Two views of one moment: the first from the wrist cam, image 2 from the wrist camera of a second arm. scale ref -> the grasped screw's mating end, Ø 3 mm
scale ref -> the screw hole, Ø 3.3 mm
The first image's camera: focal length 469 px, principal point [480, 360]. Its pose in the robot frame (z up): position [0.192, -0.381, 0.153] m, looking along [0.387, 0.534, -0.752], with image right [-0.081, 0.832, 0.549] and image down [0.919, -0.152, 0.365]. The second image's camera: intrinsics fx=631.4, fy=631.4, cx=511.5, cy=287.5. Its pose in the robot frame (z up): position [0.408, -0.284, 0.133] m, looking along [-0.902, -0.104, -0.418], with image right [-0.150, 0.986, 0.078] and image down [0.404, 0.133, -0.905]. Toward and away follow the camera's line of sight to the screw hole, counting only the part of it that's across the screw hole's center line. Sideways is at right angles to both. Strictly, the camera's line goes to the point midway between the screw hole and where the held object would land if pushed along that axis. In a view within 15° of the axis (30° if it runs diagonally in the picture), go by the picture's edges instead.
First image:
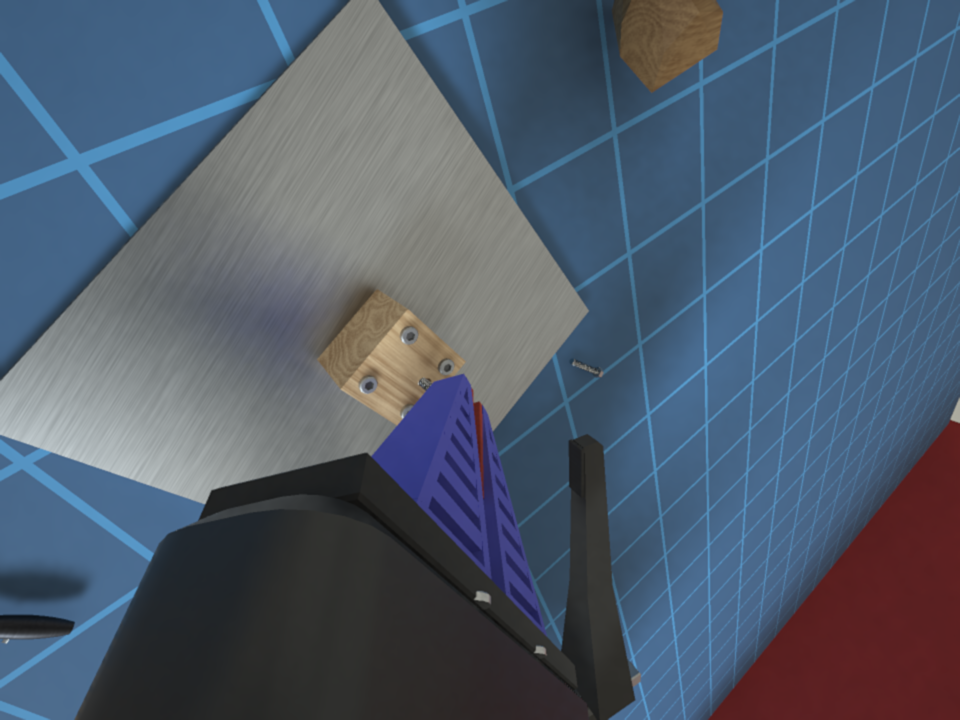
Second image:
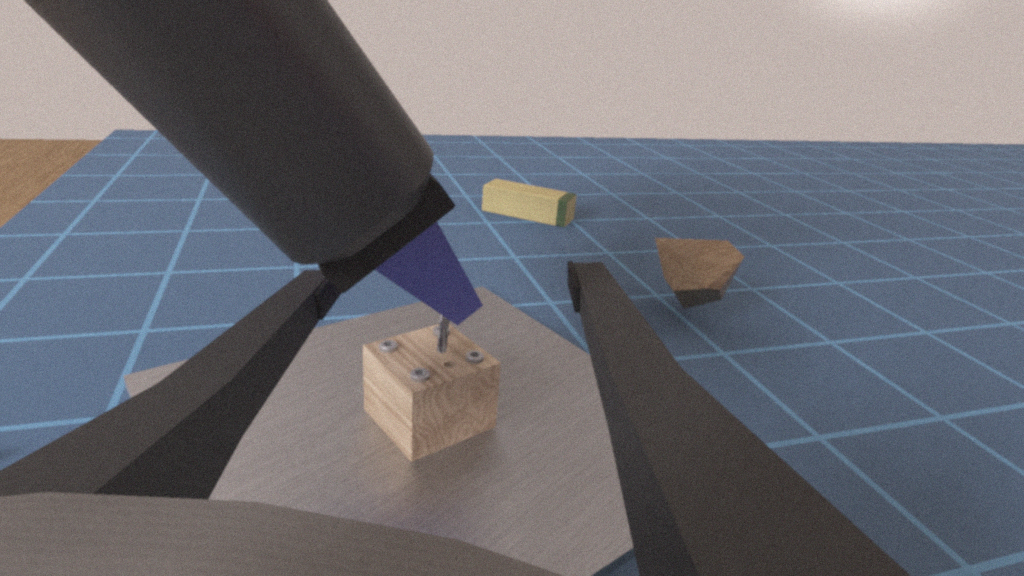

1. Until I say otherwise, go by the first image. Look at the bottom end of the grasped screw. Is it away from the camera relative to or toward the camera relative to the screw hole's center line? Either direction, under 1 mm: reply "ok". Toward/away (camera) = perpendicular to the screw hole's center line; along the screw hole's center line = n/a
Toward

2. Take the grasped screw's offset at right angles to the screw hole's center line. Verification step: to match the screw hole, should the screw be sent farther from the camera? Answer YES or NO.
YES
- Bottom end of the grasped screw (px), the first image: [422, 381]
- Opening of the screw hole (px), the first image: [427, 383]
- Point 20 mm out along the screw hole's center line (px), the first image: [460, 411]
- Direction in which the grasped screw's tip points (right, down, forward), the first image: [-0.59, -0.39, 0.70]
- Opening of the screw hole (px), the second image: [449, 364]
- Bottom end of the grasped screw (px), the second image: [441, 350]
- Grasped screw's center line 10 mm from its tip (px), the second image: [444, 321]
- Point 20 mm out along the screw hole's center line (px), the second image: [452, 301]
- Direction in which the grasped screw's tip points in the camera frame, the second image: [-0.13, 0.88, 0.46]
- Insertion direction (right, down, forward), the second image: [-0.08, 0.91, 0.42]
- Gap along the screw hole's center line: 3 mm
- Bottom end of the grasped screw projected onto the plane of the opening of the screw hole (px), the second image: [441, 358]
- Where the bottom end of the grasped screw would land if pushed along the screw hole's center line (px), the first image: [418, 378]
